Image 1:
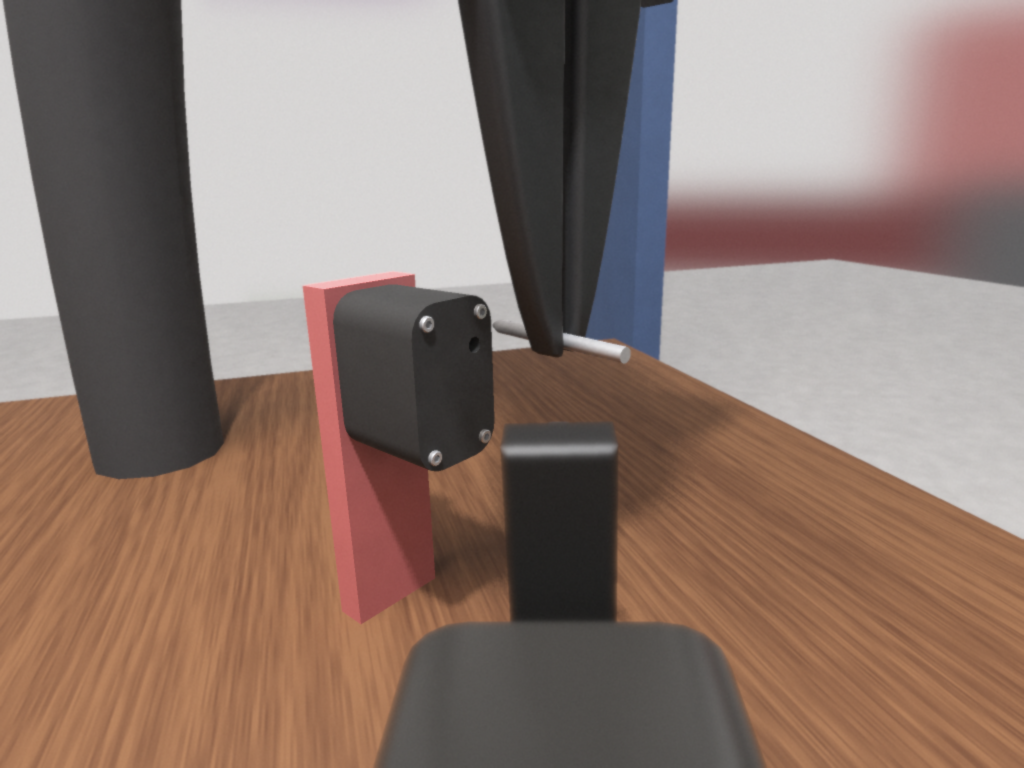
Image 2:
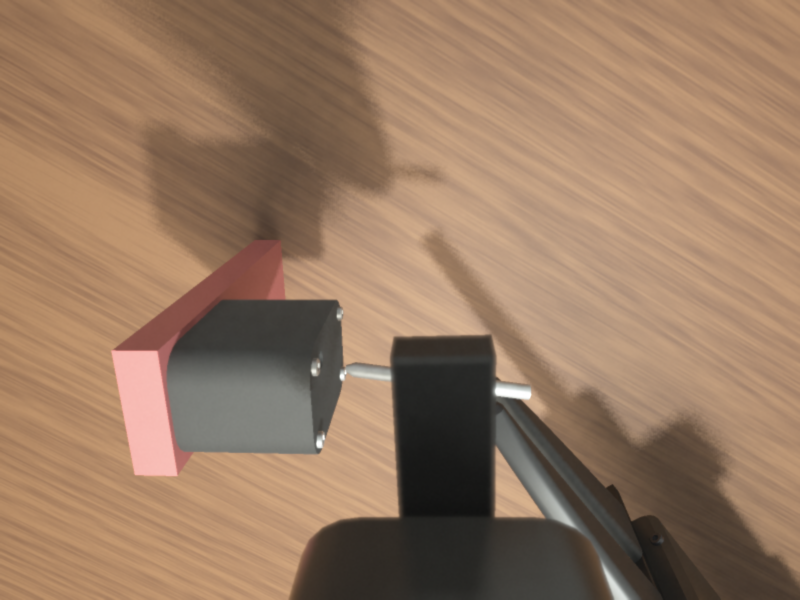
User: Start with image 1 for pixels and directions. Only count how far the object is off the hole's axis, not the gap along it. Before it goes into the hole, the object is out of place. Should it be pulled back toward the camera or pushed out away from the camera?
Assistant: Pushed out
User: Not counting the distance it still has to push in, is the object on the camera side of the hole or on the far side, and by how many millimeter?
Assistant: On the camera side, 1.5 mm.
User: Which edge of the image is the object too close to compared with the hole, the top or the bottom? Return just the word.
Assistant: top
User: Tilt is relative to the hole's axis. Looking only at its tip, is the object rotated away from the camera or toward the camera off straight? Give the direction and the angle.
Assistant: Away from the camera, 7°
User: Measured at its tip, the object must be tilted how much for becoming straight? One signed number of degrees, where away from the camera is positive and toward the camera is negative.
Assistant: -7°
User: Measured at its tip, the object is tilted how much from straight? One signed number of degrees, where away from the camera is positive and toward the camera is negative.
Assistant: +7°
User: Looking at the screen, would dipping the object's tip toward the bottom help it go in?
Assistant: Yes
